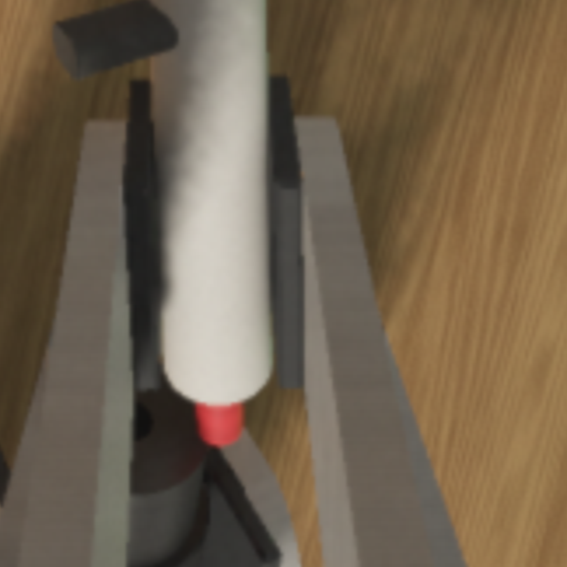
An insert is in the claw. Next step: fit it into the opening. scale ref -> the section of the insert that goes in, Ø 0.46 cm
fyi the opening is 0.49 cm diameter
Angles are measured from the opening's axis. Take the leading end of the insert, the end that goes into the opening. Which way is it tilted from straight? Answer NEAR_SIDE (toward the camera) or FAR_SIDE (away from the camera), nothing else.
FAR_SIDE

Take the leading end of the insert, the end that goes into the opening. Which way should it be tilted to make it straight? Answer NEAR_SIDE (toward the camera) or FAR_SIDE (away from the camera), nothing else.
NEAR_SIDE

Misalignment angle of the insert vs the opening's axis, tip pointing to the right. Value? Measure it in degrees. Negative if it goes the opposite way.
10

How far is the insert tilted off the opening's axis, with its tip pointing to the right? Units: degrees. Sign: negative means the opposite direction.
10

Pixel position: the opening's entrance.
(128, 420)

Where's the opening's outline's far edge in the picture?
(133, 400)

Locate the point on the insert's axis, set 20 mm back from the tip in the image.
(214, 256)

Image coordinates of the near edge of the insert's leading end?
(217, 446)

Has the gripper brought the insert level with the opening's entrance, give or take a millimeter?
yes

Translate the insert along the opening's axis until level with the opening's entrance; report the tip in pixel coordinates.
(219, 430)
